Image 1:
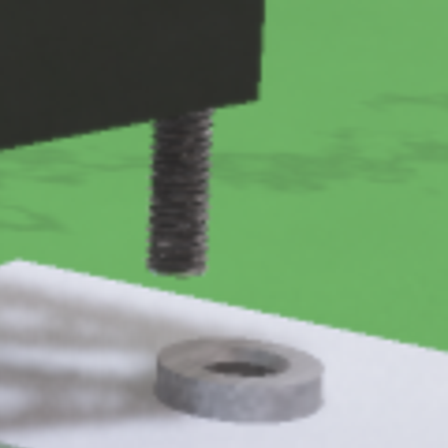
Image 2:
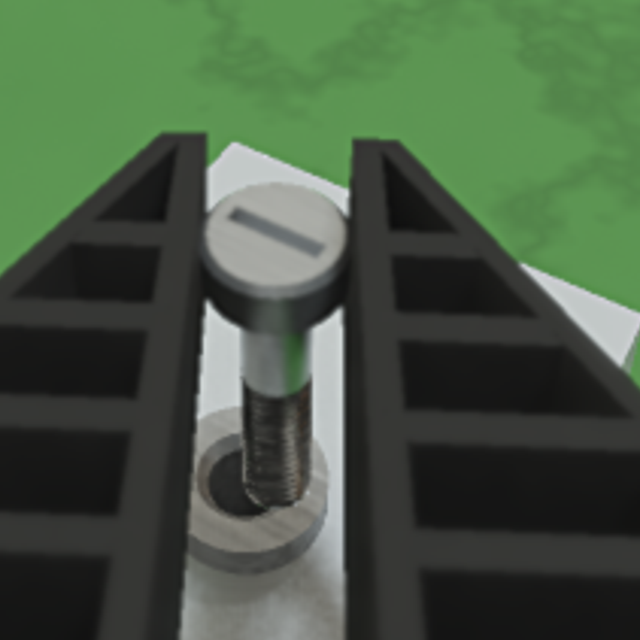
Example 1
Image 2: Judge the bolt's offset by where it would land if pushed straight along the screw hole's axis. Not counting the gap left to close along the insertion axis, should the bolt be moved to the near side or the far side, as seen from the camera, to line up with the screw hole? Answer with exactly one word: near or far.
far
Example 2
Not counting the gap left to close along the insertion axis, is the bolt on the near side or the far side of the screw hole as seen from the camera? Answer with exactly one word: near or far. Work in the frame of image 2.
near
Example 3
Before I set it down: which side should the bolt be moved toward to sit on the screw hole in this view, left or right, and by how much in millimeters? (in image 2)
Left, 2.8 millimeters
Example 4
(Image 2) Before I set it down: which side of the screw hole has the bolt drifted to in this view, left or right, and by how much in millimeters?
Right, 2.8 millimeters
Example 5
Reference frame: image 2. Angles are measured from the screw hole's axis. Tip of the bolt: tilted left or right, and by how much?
Right by 2°
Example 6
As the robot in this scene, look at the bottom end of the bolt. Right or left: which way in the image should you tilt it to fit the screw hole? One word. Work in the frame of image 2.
left
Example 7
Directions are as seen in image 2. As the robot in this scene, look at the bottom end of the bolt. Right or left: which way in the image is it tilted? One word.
right
